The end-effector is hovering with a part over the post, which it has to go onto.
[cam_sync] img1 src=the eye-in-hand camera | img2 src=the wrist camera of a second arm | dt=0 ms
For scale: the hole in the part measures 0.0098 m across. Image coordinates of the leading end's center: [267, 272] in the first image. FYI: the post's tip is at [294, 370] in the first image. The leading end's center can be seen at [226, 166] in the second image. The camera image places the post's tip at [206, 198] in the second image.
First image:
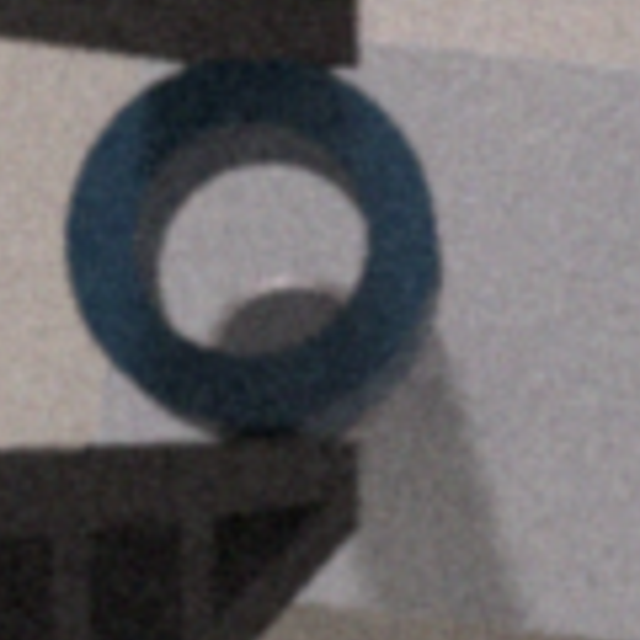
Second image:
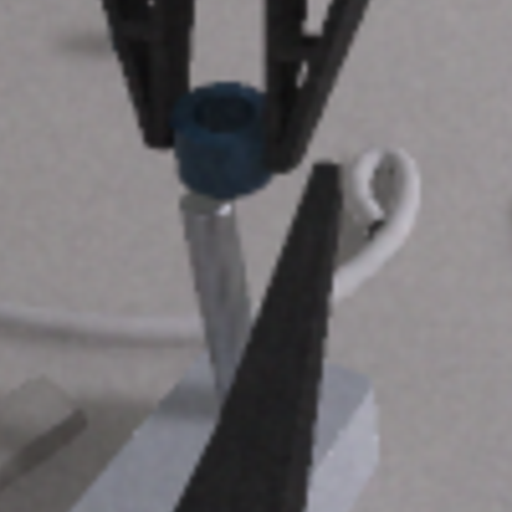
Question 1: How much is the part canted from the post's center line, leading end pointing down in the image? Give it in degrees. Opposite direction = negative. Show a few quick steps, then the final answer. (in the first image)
Leading end at [267, 272]
10 mm back along its center line: [250, 240]
If it were straight, that would be at [241, 266]
The difference has a component of 25.5 px up in the image
At about 23.65 px/mm, that's 25.5 / 23.65 = 1.1 mm
Its back end leans asin(1.1 / 10) = 6° that way, so its leading end points down in the image
=> +6
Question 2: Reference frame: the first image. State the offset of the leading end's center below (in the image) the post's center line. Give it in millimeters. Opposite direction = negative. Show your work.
Leading end at [267, 272], post at [294, 370]
Gap along the axis ≈ 7.1 mm
Pushed straight on, it lands at [284, 275]
Its miss has a component of 94.2 px up in the image
Scale that way ≈ 21.18 px/mm
Offset = 94.2 / 21.18 = 4.4 mm
=> -4.4
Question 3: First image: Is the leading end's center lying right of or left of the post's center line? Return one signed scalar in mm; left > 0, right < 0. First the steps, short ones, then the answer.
Leading end at [267, 272], post at [294, 370]
Gap along the axis ≈ 7.1 mm
Pushed straight on, it lands at [284, 275]
Its miss has a component of 10.0 px left
Scale that way ≈ 21.07 px/mm
Offset = 10.0 / 21.07 = 0.5 mm
=> +0.5
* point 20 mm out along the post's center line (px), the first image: [245, 371]
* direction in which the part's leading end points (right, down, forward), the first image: [0.08, 0.11, 0.99]
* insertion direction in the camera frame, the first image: [0.12, 0.00, 0.99]
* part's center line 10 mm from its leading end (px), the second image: [224, 116]
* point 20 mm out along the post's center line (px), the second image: [189, 94]
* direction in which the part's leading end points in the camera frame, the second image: [-0.06, 0.82, 0.57]
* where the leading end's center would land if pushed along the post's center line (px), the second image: [232, 202]
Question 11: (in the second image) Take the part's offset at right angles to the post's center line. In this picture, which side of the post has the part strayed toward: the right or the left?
It has strayed toward the right.
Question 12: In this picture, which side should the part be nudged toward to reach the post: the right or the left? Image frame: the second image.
It should be nudged toward the left.
